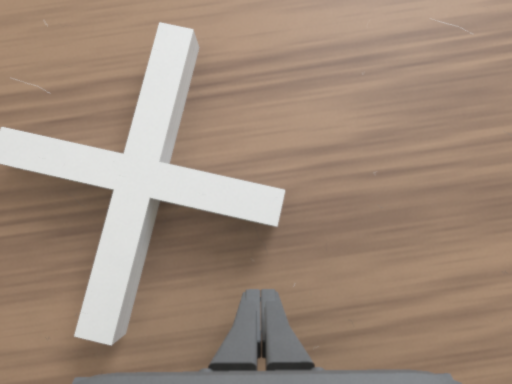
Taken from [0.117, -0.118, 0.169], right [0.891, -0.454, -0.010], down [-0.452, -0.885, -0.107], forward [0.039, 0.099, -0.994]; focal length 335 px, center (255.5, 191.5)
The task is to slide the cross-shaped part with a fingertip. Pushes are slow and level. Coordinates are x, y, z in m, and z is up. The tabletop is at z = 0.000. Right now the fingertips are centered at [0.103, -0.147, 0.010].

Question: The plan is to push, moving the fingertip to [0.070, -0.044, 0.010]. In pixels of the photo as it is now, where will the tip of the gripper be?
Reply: [105, 135]

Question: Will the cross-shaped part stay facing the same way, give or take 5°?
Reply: Yes

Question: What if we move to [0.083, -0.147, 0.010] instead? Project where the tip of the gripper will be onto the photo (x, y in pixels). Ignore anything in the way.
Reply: [220, 317]
